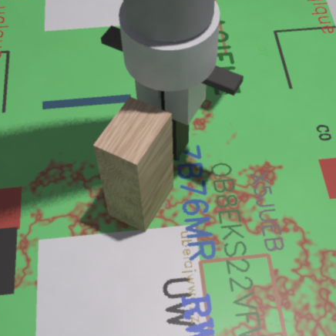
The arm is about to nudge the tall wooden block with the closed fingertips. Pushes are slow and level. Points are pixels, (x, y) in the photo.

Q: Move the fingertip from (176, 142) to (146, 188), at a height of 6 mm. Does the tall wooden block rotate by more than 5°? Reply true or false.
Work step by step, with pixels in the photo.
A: In the photo, it goes mostly down.
The center of mass is at (137, 168). Projected to the push's height, it's at (141, 196).
The push's line passes through the center of mass.
Pushing down, through the center of mass, slides it with almost no turn.
Answer: false
